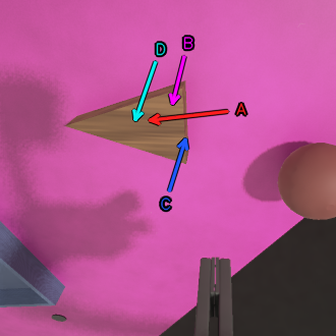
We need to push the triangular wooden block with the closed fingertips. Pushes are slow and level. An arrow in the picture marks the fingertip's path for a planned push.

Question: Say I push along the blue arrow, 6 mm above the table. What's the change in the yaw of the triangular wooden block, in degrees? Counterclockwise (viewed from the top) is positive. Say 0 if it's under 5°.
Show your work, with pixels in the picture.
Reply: The push goes from (169, 190) to (185, 139).
In the picture, it goes mostly up.
The center of mass is at (147, 123).
The push's line passes right of the center of mass.
Pushing up, right of the center of mass, turns it counterclockwise.
Answer: 28
